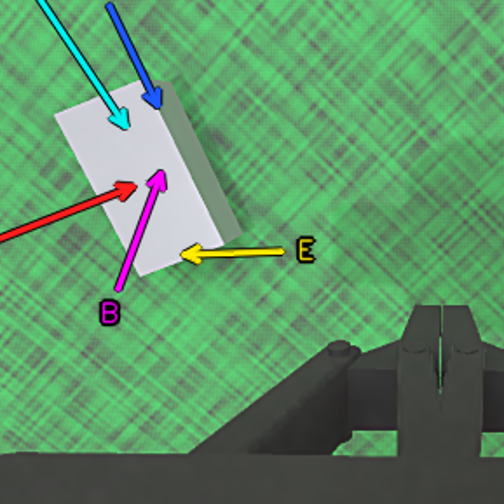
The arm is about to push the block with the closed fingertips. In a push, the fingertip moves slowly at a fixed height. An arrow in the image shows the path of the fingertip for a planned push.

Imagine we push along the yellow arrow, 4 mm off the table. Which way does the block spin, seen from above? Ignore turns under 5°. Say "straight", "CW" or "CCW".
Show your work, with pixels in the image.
The push goes from (281, 251) to (184, 254).
In the image, it goes mostly left.
The center of mass is at (155, 178). Projected to the push's height, it's at (160, 177).
The push's line passes below the center of mass.
Pushing left, below the center of mass, turns it clockwise.
Answer: CW
